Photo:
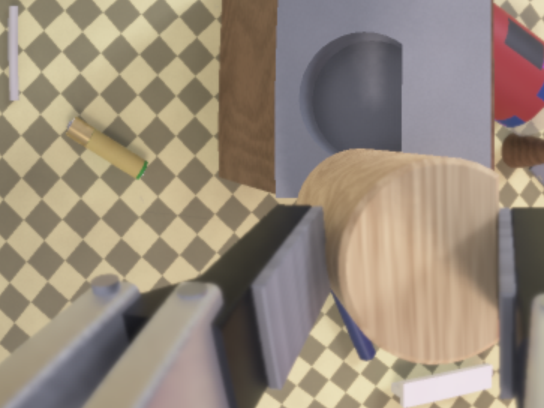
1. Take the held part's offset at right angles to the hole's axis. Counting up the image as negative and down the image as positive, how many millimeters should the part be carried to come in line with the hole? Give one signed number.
-36 mm
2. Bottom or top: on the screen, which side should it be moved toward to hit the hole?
top
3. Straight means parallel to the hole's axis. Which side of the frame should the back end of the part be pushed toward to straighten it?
Left
